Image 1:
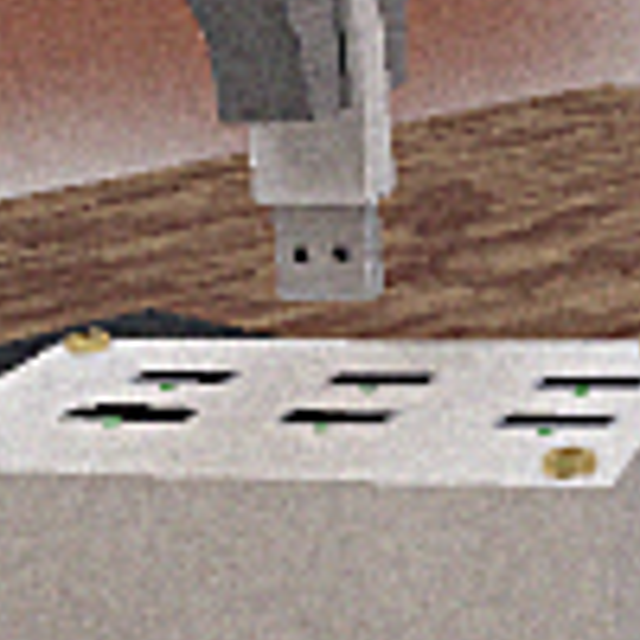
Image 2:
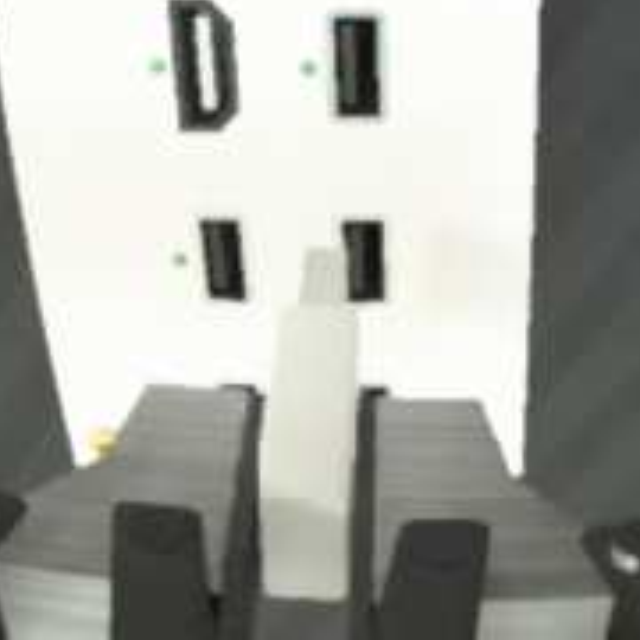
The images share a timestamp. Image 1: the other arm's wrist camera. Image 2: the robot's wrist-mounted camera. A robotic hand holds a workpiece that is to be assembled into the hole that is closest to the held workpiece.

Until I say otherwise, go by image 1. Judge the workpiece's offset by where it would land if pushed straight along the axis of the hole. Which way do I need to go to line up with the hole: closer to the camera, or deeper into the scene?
Deeper into the scene.
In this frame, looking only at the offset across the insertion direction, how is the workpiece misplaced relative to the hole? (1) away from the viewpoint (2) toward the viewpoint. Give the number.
2
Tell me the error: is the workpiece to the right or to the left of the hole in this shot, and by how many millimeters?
To the left, 5.2 millimeters
